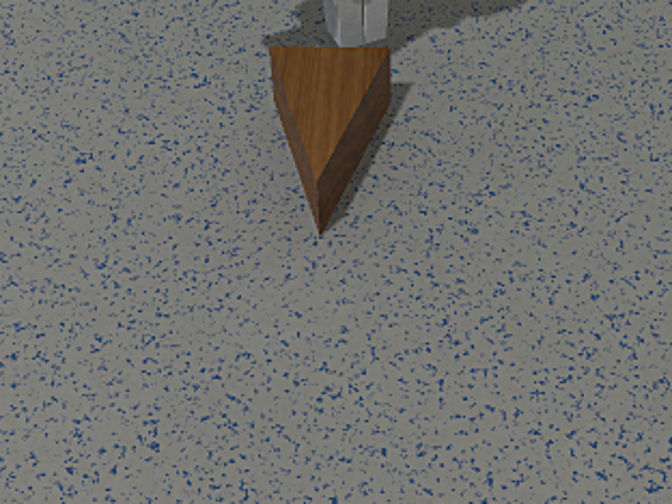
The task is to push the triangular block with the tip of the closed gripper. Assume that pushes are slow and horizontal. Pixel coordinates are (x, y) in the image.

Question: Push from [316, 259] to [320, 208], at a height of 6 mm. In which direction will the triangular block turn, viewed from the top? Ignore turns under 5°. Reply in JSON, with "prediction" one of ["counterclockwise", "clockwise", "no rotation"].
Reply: {"prediction": "no rotation"}
